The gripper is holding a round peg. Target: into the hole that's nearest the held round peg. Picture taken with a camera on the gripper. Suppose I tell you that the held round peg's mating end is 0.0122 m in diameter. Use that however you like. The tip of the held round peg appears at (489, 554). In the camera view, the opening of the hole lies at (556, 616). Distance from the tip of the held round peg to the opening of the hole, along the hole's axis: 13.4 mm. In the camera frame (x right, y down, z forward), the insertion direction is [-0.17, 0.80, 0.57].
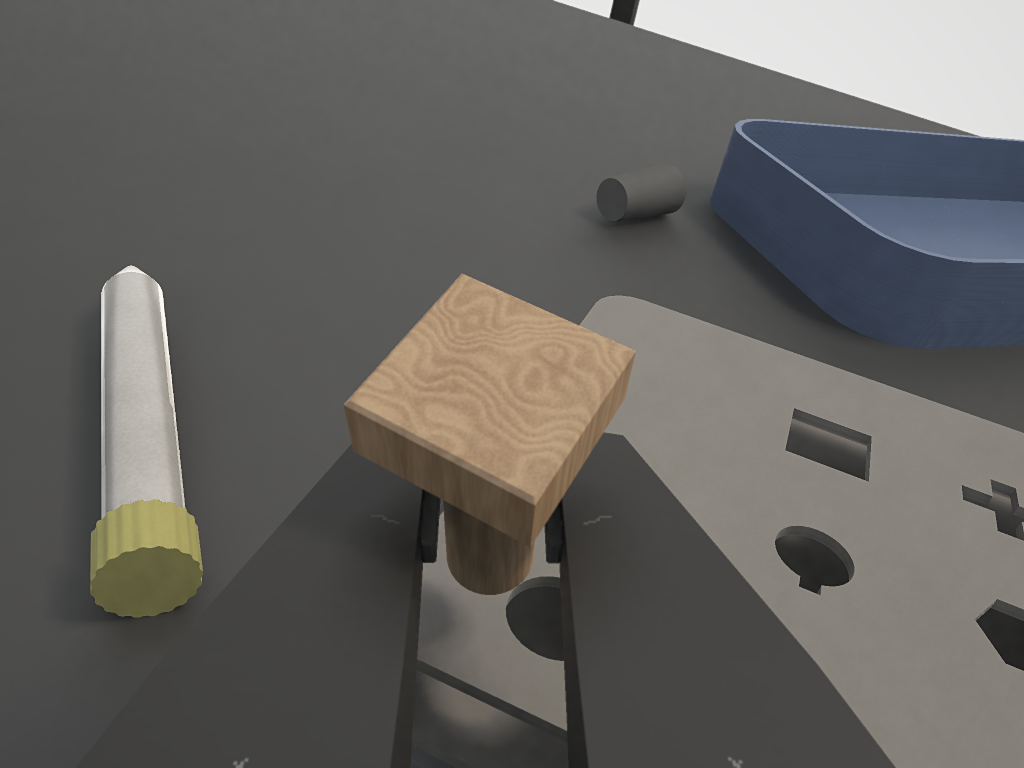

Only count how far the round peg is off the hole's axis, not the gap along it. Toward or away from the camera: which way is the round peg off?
Toward the camera

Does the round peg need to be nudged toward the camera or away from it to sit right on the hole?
Away from it

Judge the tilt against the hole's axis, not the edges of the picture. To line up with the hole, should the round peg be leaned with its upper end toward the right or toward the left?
Its upper end should be leaned toward the right.

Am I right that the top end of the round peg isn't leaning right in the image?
Yes

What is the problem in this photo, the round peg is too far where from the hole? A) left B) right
A

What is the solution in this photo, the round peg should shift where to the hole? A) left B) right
B

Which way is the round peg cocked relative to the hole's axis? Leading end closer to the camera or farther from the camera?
farther

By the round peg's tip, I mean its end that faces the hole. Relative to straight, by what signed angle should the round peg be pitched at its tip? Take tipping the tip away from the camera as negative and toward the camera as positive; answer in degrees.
+18°
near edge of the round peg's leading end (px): (478, 593)
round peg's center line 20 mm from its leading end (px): (491, 479)
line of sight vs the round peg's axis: 26°
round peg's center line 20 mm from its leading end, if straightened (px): (514, 446)
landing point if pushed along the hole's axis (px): (475, 615)
